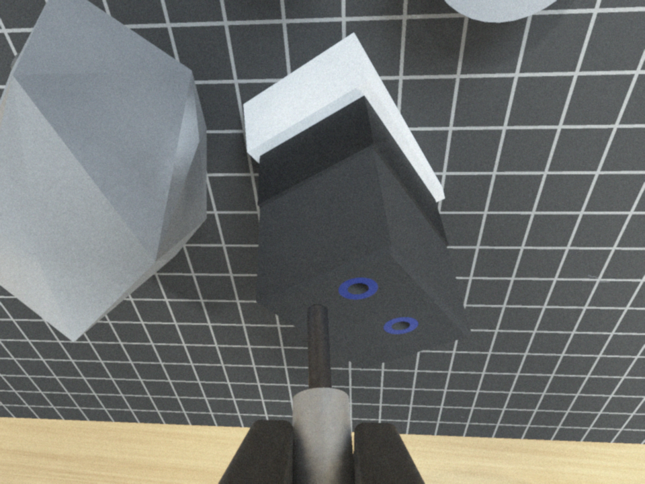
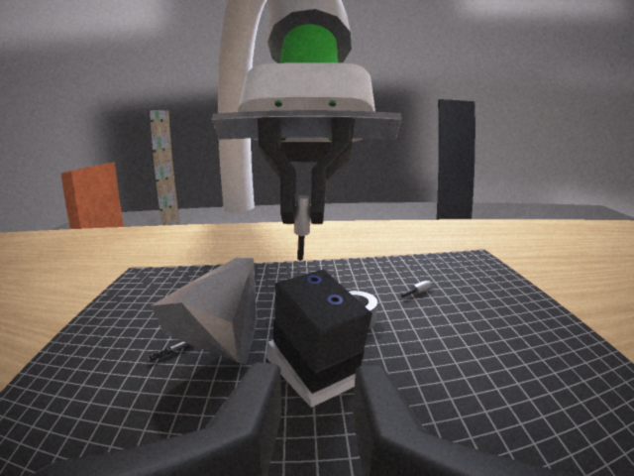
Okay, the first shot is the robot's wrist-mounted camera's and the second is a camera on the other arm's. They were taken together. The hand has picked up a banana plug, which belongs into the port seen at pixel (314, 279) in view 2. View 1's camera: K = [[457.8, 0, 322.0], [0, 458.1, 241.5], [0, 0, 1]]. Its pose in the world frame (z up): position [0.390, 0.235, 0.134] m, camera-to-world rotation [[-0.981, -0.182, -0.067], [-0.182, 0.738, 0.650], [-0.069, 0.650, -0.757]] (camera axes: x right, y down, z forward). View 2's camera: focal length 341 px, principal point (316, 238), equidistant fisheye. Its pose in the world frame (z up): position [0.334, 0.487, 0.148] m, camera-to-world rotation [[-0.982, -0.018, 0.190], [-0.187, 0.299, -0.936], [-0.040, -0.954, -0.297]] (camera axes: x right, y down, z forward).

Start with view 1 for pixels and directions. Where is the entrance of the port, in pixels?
(358, 288)

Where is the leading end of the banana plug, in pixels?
(317, 308)

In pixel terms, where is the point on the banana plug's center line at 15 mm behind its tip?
(320, 382)

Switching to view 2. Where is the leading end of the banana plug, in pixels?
(300, 259)

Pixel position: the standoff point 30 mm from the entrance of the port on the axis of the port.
(318, 234)

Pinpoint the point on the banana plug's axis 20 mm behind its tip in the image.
(301, 229)

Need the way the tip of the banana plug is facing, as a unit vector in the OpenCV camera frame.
[-0.07, 0.90, 0.43]

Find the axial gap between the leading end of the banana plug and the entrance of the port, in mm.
8.6

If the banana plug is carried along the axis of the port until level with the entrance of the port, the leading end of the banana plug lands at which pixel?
(299, 271)

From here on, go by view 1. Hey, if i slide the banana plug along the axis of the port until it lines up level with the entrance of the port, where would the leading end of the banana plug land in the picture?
(315, 271)

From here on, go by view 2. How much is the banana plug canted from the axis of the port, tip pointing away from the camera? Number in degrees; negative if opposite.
-2

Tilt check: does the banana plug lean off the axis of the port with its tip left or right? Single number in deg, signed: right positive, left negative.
1

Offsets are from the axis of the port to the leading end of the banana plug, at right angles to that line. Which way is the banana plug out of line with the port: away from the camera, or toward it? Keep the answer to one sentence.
It is out of line away from the camera.

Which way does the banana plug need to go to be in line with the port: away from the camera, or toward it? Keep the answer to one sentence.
It needs to go toward the camera.
